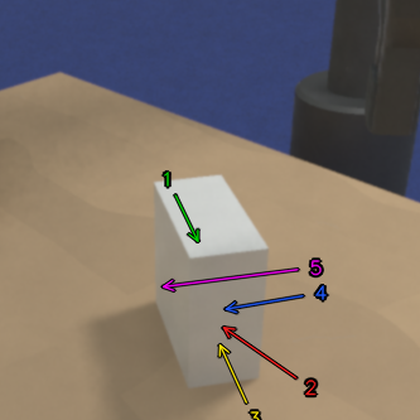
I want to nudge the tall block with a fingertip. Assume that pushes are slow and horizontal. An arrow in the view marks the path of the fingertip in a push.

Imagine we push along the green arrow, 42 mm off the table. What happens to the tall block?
It slides along with almost no turn.
